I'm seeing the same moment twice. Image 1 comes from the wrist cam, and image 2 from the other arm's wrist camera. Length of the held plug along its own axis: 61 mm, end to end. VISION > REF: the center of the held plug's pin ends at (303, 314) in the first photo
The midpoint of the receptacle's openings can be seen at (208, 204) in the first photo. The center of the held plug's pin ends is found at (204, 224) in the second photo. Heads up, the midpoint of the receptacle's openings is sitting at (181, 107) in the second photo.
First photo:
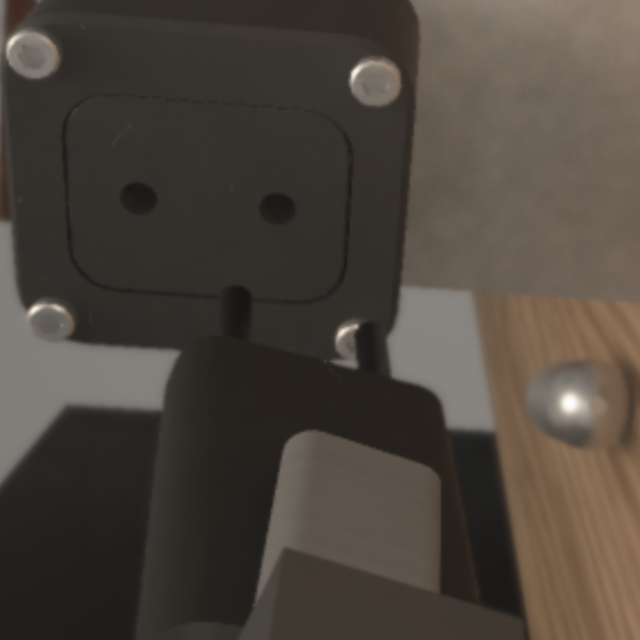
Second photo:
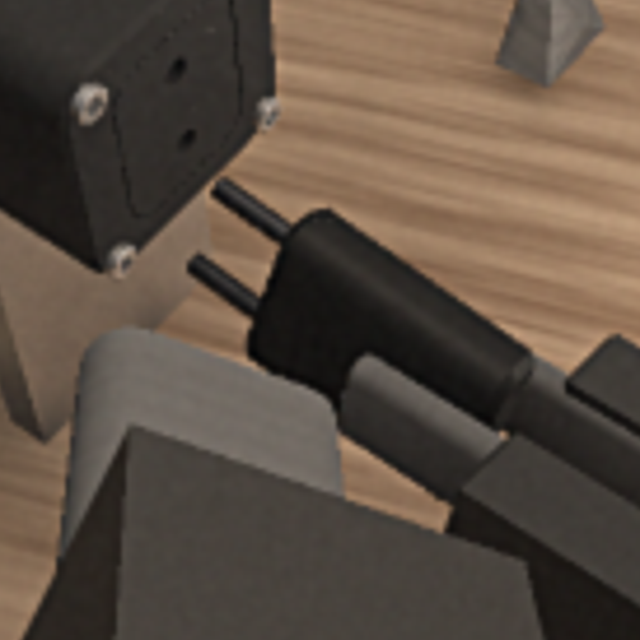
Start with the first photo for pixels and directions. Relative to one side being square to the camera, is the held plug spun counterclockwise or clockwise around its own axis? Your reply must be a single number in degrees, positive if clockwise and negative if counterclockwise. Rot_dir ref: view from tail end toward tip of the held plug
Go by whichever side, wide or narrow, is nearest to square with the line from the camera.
22
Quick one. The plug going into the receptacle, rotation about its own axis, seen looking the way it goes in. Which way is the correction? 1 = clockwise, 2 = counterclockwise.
2
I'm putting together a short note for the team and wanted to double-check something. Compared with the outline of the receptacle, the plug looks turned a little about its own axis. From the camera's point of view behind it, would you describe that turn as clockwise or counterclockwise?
Clockwise
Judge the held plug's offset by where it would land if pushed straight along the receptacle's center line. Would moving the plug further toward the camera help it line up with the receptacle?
Yes
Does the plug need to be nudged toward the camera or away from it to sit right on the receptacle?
Toward it
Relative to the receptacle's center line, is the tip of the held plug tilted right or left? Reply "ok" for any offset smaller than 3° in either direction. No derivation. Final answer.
Left
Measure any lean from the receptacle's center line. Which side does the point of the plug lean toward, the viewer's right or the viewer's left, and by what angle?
The viewer's left, 8°
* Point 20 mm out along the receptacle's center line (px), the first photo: (179, 283)
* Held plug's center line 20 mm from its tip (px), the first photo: (307, 412)
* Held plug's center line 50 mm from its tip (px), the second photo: (437, 393)
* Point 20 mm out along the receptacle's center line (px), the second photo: (272, 161)
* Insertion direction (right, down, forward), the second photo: [-0.79, -0.46, 0.41]
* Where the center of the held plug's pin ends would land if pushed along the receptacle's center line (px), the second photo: (154, 193)
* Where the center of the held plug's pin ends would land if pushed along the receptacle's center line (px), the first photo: (312, 269)
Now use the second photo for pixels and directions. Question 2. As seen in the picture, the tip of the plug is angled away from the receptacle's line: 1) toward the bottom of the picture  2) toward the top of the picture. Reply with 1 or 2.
2
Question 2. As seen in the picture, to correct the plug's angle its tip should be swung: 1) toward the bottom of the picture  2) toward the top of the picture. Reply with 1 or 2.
1
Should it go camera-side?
Yes.
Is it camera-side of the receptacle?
No.
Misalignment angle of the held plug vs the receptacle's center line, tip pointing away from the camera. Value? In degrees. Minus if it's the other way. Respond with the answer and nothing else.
-6
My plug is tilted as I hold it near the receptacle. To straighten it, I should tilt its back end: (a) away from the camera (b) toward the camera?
b
